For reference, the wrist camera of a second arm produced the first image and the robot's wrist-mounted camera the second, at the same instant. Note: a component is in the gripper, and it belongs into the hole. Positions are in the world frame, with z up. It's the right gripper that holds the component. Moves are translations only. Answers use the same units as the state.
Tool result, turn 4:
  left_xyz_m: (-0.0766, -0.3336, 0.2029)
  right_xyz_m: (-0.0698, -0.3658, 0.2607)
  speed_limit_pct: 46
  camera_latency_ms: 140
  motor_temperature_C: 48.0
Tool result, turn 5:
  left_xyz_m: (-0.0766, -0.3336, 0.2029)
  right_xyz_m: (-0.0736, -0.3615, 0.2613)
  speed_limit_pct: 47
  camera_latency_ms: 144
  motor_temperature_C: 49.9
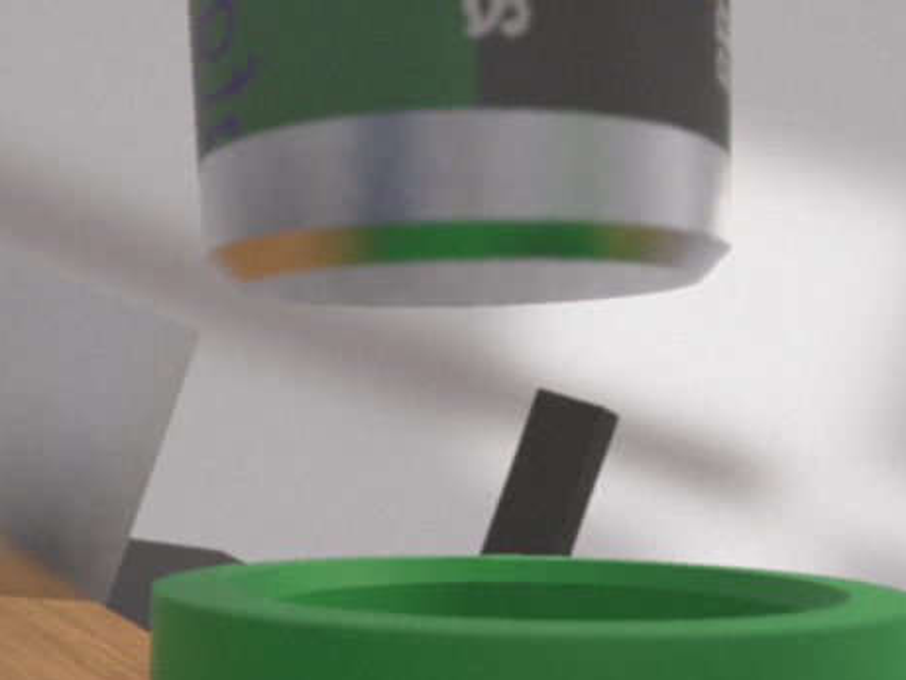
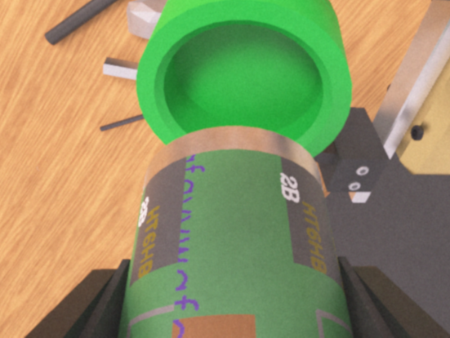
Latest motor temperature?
49.9 C
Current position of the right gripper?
(-0.0736, -0.3615, 0.2613)
